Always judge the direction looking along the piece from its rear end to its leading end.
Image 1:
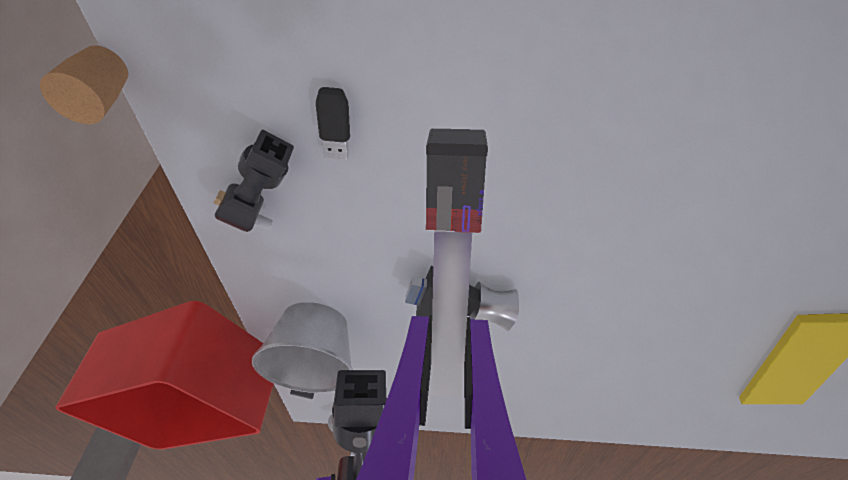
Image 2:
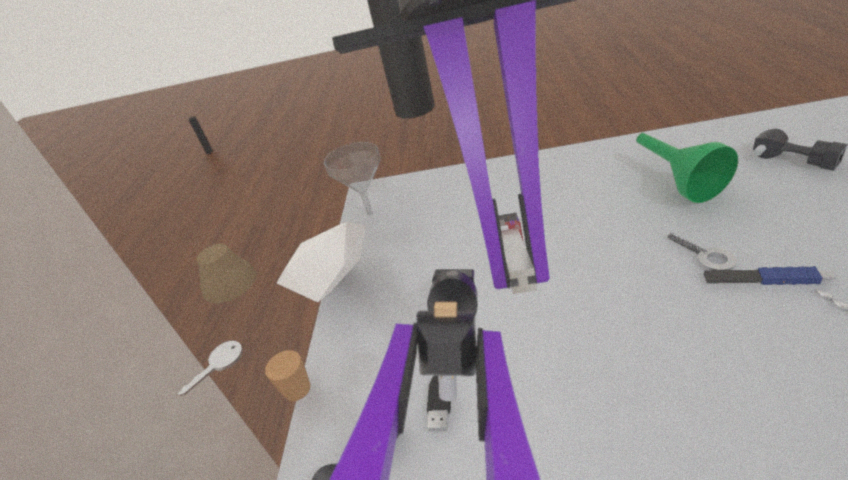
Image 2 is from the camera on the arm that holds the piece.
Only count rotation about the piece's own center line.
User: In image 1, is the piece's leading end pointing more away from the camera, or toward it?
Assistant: toward
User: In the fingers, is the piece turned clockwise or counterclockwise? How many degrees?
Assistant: counterclockwise, 5 degrees
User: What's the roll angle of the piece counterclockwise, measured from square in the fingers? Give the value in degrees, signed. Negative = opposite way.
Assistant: 5
